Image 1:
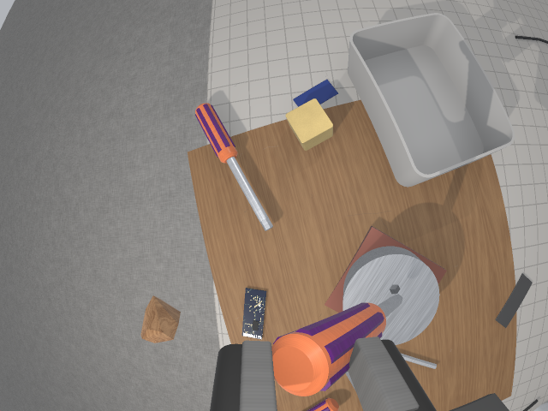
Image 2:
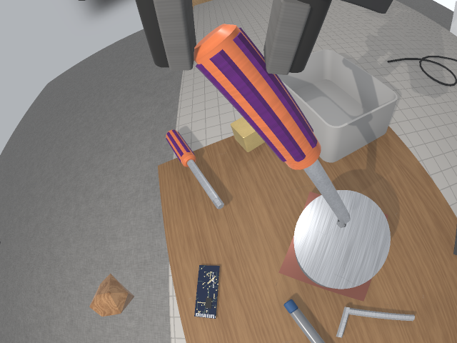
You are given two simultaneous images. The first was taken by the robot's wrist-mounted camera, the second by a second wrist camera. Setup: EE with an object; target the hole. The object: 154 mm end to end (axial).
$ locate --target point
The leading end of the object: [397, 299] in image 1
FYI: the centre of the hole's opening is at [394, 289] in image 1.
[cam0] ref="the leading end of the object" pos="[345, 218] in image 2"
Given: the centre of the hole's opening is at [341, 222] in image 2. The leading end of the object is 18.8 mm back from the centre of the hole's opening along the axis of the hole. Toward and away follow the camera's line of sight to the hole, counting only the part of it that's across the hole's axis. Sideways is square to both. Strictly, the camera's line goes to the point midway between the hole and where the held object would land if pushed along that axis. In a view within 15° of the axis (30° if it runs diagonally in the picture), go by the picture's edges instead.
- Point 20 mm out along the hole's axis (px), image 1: [399, 297]
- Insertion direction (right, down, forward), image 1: [0.25, -0.04, 0.97]
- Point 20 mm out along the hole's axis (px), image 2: [346, 216]
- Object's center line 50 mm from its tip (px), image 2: [325, 187]
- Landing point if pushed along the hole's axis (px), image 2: [341, 225]
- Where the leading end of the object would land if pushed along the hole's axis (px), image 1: [393, 291]

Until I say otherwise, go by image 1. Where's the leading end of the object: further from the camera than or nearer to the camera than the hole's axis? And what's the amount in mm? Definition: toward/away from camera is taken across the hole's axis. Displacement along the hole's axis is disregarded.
Further, 1.2 mm

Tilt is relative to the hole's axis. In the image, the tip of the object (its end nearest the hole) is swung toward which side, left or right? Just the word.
right

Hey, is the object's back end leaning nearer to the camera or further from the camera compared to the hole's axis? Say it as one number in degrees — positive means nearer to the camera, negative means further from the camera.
22

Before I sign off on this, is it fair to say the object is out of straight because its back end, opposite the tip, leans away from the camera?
No

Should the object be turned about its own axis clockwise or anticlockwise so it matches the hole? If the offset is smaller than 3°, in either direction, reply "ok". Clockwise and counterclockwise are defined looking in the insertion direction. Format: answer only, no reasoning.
Clockwise

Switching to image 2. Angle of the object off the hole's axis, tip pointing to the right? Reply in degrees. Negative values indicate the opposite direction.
22

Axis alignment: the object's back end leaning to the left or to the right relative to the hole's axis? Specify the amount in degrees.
Left, 22°
